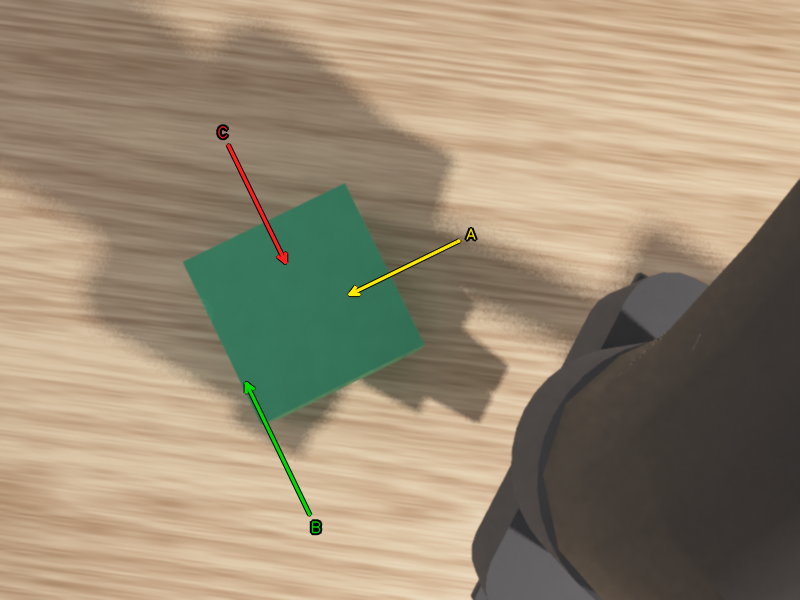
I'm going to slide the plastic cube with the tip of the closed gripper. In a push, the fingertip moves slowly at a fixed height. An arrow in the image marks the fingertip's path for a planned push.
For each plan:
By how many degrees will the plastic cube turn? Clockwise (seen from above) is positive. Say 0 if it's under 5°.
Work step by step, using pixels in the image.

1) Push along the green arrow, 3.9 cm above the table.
Center of mass: [309, 308]
Path: [309, 514] to [246, 383]
Looking along the push, its line passes 2.5 cm left of the center of mass.
Pushing on the left turns it clockwise.
Answer: 30
